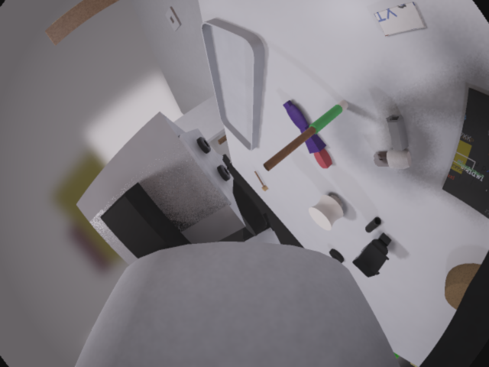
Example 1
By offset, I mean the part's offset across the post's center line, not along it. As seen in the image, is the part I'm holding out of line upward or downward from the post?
downward
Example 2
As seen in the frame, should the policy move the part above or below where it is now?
Above
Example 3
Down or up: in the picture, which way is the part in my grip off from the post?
down
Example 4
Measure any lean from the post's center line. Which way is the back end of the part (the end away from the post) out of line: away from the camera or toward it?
Toward it
